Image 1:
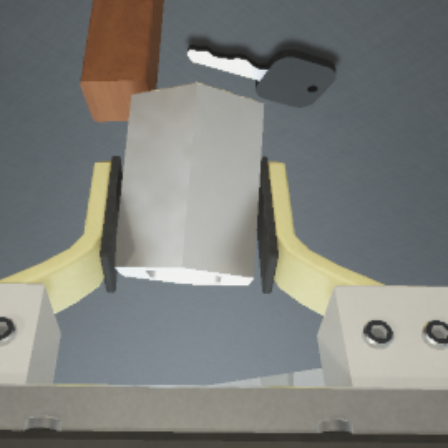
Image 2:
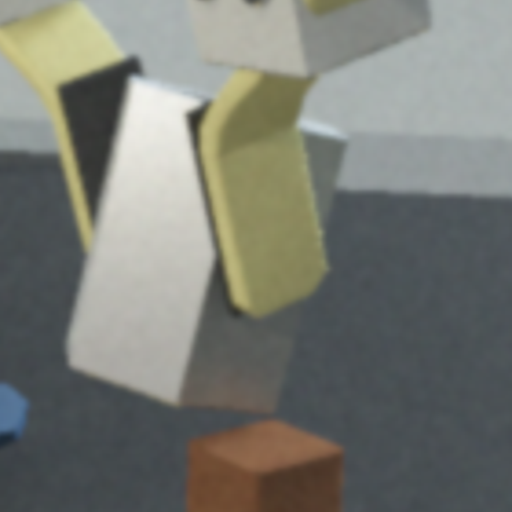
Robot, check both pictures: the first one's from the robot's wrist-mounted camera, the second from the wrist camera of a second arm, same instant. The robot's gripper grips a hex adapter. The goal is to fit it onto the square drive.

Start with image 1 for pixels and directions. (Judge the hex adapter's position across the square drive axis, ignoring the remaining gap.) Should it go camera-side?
No.
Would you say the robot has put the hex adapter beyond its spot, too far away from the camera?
No
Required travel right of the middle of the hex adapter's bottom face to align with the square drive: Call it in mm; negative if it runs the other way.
-15.3
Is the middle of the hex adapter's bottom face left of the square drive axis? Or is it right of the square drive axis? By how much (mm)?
15.3 mm right
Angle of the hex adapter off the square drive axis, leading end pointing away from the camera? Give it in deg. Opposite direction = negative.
-15
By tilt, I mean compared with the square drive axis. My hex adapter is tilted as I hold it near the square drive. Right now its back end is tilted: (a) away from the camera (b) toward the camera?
a
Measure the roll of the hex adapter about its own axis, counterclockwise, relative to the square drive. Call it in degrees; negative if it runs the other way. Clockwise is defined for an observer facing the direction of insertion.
-4
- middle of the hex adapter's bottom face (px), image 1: (197, 112)
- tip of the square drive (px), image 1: (118, 102)
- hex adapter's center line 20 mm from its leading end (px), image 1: (189, 216)
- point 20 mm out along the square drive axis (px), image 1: (107, 191)
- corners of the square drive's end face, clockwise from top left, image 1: (78, 81), (146, 80), (154, 120), (93, 121)
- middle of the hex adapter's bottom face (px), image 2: (168, 378)
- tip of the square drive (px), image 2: (265, 445)
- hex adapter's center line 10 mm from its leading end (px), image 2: (189, 293)
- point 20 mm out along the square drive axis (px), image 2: (271, 265)
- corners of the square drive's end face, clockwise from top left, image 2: (184, 440), (273, 419), (348, 450), (257, 474)
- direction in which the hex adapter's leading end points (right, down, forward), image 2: [-0.24, 0.92, 0.30]
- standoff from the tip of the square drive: 3.8 mm
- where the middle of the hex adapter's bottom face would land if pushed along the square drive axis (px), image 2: (167, 410)
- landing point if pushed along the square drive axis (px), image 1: (198, 95)
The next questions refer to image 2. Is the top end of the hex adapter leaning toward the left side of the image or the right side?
Right side
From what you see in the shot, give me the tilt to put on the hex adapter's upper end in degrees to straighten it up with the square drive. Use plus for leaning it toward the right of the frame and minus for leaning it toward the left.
-13°
